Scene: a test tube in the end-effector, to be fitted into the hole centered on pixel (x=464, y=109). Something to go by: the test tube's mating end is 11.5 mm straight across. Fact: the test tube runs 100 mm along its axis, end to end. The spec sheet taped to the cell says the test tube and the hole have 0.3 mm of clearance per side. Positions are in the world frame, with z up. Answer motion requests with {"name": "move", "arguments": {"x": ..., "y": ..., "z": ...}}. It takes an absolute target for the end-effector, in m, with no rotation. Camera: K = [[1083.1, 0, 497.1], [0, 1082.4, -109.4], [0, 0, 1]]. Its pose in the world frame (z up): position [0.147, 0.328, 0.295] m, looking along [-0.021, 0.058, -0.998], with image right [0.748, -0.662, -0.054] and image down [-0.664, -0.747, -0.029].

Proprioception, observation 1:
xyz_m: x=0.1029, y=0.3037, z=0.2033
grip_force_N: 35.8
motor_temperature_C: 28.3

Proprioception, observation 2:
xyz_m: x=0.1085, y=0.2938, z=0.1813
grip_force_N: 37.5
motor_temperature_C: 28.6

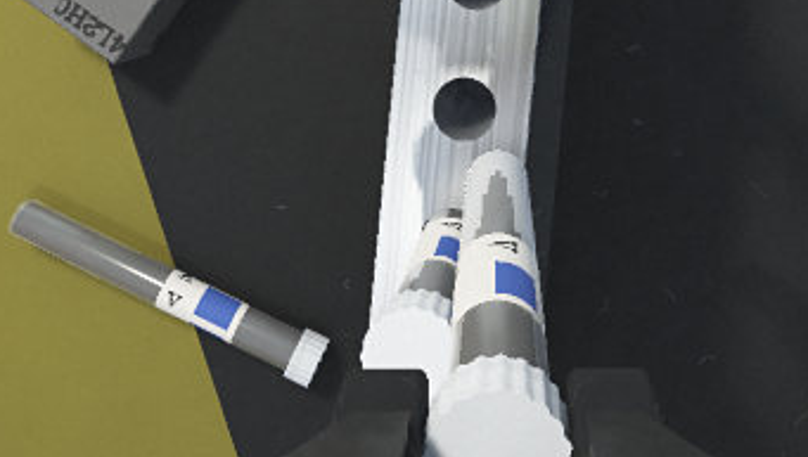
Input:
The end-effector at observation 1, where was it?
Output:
x=0.1029, y=0.3037, z=0.2033
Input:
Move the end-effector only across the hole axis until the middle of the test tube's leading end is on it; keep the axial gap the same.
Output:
{"name": "move", "arguments": {"x": 0.1122, "y": 0.3076, "z": 0.1813}}
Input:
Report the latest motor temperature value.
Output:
28.6 C
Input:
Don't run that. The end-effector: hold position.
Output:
{"name": "move", "arguments": {"x": 0.1085, "y": 0.2938, "z": 0.1813}}
